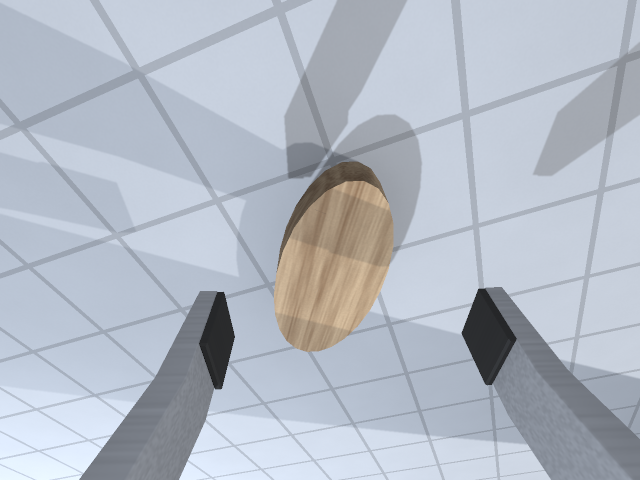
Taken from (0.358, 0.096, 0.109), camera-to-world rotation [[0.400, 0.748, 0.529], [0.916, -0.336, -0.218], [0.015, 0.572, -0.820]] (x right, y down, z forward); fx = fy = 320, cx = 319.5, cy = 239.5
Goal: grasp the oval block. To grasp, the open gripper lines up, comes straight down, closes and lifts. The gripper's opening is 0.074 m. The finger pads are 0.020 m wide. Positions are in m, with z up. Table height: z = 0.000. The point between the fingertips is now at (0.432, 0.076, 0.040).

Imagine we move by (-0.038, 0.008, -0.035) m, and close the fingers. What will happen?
It slips out as the fingers close.

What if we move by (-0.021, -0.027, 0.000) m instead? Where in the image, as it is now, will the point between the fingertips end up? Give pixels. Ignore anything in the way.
(237, 294)
